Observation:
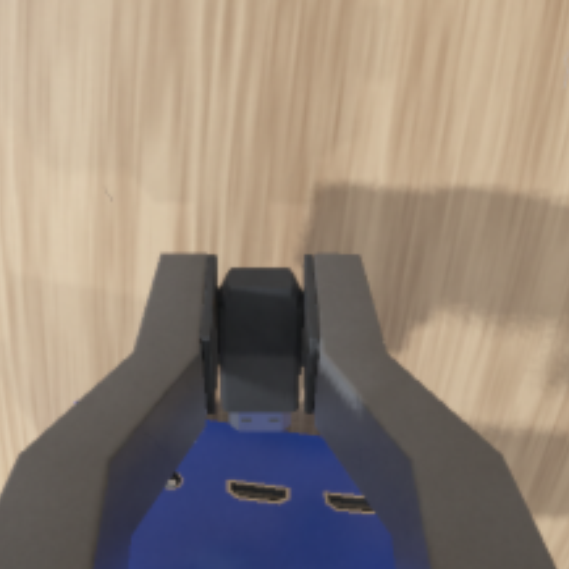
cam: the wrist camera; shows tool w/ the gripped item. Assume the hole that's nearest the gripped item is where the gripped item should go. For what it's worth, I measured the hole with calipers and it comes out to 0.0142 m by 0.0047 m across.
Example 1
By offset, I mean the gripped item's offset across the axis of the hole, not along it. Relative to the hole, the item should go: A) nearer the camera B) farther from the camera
B
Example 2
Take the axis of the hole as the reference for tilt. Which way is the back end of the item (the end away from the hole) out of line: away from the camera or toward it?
Toward it
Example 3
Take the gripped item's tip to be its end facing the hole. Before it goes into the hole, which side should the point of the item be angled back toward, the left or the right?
It should be angled back toward the left.
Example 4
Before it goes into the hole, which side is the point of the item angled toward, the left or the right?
It's angled toward the right.
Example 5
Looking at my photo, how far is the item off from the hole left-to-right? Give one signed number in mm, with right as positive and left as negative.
-3.3 mm
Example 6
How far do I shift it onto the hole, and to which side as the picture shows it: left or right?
3.3 mm to the right
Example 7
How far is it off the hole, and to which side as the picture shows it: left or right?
3.3 mm to the left
